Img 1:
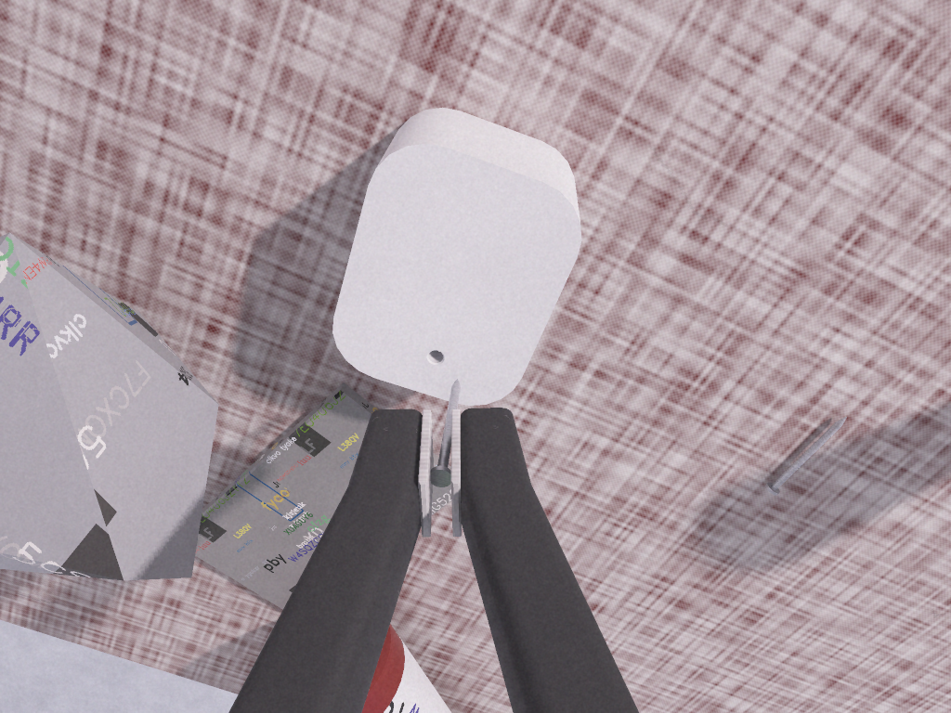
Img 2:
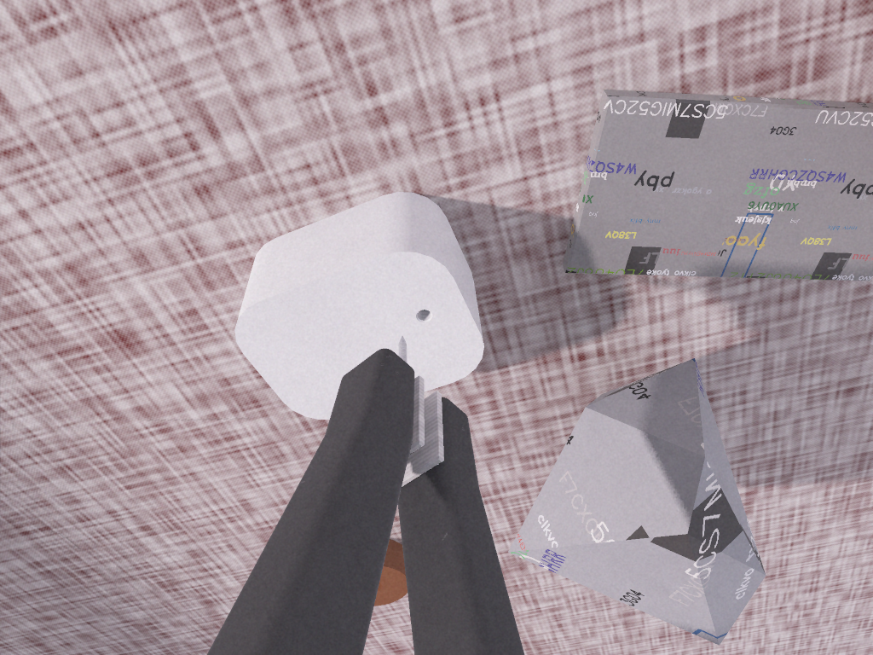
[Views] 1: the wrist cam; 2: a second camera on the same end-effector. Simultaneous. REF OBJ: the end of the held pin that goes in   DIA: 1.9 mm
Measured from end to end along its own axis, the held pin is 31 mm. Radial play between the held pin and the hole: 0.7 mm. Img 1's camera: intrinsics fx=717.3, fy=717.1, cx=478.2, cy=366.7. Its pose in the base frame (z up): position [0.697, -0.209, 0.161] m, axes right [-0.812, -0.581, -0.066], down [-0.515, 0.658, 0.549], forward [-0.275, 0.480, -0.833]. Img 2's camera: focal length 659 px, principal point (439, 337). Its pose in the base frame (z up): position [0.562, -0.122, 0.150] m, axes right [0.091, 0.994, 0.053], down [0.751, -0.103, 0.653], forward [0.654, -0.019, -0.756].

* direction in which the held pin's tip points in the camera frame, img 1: [0.07, -0.55, 0.83]
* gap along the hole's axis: 10.9 mm
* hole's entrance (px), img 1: (435, 357)
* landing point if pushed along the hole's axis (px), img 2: (401, 306)
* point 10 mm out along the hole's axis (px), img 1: (430, 382)
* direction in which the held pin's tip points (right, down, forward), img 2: [-0.06, -0.66, 0.75]
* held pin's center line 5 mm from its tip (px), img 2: (402, 351)
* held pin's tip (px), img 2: (402, 336)

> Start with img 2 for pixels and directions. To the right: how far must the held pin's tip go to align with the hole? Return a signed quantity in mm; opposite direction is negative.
+5.3

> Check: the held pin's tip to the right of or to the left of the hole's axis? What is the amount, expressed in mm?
left, 5.3 mm

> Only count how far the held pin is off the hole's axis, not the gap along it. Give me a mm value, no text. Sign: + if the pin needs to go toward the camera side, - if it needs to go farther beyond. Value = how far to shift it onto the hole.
-3.3

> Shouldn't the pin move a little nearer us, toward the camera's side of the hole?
No
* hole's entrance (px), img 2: (424, 316)
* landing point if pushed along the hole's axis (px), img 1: (461, 351)

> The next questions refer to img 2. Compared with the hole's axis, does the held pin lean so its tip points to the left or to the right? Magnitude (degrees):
0°

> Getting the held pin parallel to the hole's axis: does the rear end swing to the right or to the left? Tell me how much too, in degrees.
0°
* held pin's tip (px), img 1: (457, 379)
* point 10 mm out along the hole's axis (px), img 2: (425, 343)
